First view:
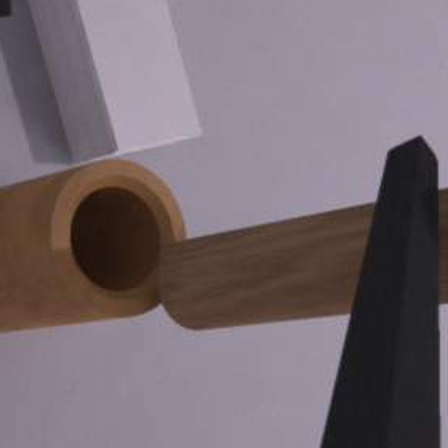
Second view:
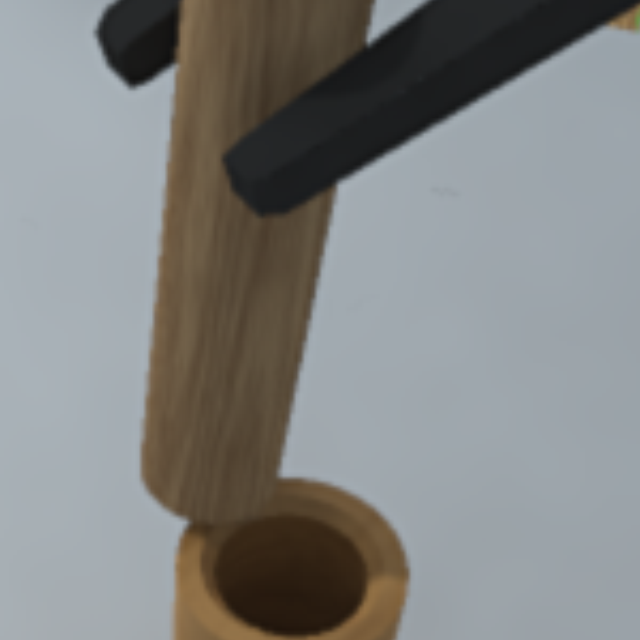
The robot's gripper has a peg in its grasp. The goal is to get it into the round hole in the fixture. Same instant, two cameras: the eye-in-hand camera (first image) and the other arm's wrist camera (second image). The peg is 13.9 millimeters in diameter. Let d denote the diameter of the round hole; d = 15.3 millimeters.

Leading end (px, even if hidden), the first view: (188, 285)
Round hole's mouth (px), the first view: (123, 237)
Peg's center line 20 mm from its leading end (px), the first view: (279, 271)
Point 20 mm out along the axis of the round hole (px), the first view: (220, 218)
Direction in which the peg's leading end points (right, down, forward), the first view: [-0.80, 0.15, 0.58]
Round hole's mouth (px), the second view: (292, 565)
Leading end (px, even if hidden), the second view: (207, 482)
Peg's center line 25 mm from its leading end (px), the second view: (234, 299)
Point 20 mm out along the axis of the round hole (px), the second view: (312, 424)
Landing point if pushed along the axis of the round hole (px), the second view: (207, 484)
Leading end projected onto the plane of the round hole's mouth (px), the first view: (186, 285)
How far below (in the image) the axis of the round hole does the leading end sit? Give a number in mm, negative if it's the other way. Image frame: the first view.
8.5
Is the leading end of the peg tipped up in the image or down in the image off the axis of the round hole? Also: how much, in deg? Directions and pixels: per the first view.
0°
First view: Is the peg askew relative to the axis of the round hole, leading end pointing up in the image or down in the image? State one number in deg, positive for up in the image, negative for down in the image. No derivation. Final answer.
0
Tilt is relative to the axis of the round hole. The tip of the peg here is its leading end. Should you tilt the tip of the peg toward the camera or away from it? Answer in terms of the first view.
toward
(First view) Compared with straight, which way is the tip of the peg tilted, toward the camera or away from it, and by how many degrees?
Away from the camera, 3°
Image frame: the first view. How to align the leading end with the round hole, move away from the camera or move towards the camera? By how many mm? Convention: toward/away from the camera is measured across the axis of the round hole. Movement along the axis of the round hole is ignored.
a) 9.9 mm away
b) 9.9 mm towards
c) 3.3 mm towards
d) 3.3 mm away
b
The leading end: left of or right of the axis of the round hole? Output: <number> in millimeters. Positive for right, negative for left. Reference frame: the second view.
-9.3
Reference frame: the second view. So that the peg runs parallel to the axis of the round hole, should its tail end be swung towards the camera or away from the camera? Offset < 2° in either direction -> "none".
none
